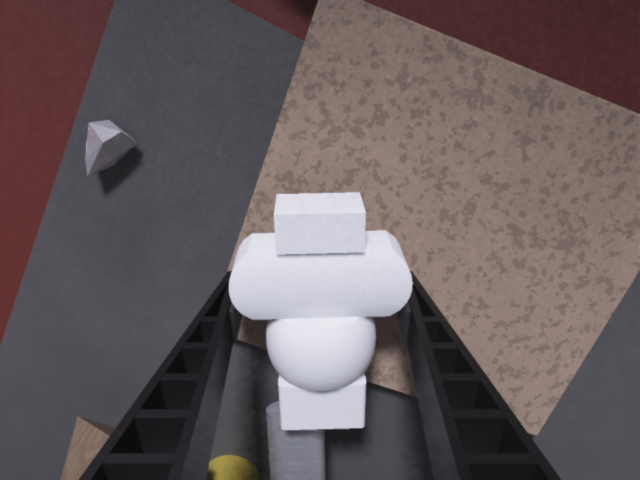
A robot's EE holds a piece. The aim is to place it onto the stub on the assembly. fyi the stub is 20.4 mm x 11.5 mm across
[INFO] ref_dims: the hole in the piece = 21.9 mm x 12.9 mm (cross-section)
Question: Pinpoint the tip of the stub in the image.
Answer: [294, 408]
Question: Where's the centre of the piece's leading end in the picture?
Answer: [322, 409]
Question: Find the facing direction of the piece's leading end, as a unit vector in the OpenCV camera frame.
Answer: [0.01, 0.90, 0.43]
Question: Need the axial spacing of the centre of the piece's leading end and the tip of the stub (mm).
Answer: 2.9
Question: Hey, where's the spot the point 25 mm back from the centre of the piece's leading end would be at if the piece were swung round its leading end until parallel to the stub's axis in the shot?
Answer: [320, 345]
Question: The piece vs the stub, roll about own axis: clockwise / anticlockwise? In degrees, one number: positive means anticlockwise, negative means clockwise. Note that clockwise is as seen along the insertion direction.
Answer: 2
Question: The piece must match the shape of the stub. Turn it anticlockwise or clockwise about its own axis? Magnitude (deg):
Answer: 2 deg clockwise
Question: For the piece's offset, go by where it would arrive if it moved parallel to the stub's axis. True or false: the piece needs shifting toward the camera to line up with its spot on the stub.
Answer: False
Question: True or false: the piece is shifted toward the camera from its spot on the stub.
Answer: True
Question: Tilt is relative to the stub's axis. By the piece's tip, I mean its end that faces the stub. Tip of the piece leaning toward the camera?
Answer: No
